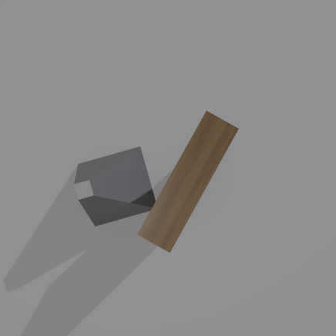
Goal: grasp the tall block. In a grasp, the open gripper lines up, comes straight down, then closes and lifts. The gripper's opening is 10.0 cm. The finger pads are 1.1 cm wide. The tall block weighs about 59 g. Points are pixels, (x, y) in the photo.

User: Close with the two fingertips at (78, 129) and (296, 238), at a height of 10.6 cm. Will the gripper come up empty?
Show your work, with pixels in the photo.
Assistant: Way in: clear.
Between the pads: nothing. They close 0.7 cm short of it.
Answer: Yes
